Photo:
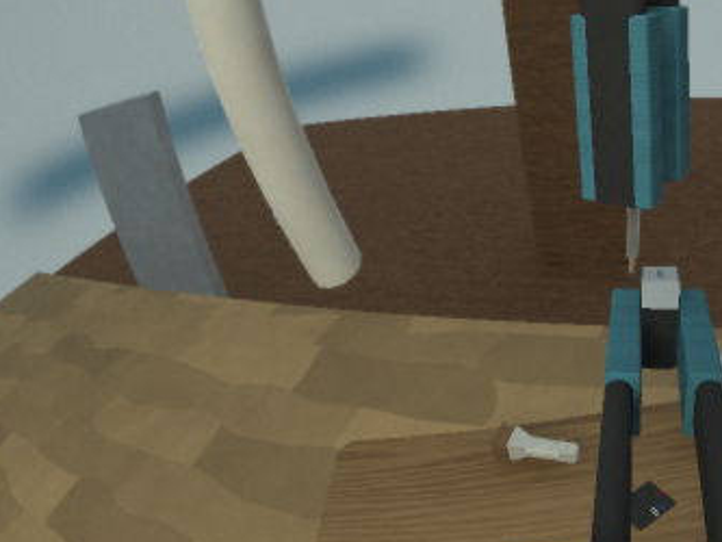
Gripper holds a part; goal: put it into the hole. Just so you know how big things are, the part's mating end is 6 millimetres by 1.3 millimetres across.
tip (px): (631, 269)
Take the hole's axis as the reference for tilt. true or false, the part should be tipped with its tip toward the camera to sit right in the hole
true
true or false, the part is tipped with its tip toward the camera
false
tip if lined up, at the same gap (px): (660, 270)
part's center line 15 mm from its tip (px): (633, 216)
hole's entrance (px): (660, 273)
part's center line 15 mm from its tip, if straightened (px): (632, 211)
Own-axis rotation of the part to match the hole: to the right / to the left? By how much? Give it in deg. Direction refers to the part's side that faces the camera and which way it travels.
Can't tell exactly from this view: somewhere between 27° left and 16° right. I'd look again from closer, or from another side.
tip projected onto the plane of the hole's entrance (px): (631, 272)
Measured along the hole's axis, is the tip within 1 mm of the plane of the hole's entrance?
yes
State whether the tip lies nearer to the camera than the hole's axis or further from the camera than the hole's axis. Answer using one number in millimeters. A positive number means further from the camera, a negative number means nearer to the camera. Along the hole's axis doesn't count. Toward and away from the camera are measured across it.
1
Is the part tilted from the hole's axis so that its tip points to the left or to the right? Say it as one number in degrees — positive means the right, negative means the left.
-2
